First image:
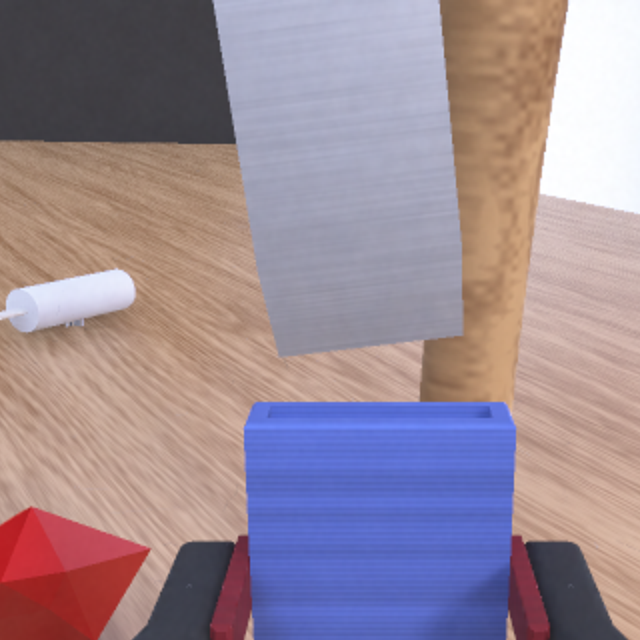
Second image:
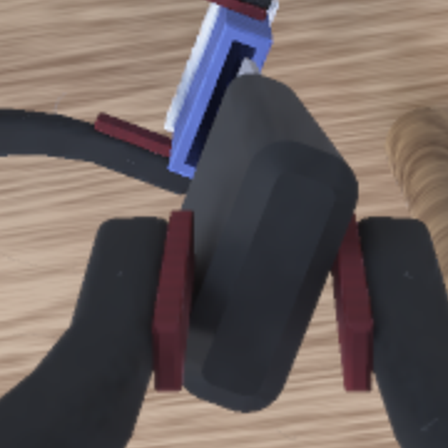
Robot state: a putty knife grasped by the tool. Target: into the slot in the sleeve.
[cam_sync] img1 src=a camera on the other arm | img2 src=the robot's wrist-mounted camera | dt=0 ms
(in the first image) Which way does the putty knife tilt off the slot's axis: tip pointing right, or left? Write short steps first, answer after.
Tip at (370, 345)
20 mm back along its center line: (341, 118)
If it were straight, that would be at (369, 116)
The difference has a component of 28.4 px left
At about 11.72 px/mm, that's 28.4 / 11.72 = 2.4 mm
Its back end leans asin(2.4 / 20) = 7° that way, so its tip points right
Final answer: Right

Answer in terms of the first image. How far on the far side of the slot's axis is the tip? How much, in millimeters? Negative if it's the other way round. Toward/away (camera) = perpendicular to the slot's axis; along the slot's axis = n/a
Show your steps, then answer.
The first image: tip at (370, 345), slot at (380, 412)
The second image: tip at (225, 112), slot at (219, 106)
Let g be the gap along the axis, d the offset away from the first image's camera, and s the offset to the right in the first image
s ≈ -0.9 mm
In the first image it looks 6.1 mm out along the axis: 0.96 g + 0.29 d = 6.1
In the second image it looks 0.8 mm across the axis (right is positive): 0.94 d - 0.34 s = 0.8
Solving: g = 6.2 mm, d = 0.5 mm
Final answer: 0.5

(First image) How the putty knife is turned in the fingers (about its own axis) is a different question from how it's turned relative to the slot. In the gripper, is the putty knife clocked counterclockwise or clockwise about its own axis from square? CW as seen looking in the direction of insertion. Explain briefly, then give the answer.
Across its tip, its midline runs from (280, 356) to (461, 334)
Square in the fingers, that would run from (284, 364) to (452, 327)
So it's rolled about 21° clockwise
Final answer: Clockwise

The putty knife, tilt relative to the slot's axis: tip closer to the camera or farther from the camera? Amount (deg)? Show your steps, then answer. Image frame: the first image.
If it were straight, the putty knife would be seen about 77° from end-on
It's seen about 76° from end-on
Its back end leans 77 - 76 = 1° closer to the camera, so its tip points farther from the camera
Final answer: Farther, 1°
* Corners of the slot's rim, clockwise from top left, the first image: (270, 406), (489, 406), (493, 418), (266, 418)
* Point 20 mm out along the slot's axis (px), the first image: (380, 191)
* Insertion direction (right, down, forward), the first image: [0.00, 0.94, 0.35]
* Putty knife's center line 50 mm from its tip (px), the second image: (239, 170)
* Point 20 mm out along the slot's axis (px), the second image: (219, 141)
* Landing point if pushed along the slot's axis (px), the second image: (225, 102)
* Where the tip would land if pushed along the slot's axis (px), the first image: (370, 410)

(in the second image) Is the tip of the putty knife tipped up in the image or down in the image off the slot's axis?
Down

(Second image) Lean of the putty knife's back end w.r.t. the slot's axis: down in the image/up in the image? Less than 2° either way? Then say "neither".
Up

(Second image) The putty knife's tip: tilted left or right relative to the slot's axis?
Left

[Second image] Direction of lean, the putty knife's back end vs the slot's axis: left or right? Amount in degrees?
Right, 2°
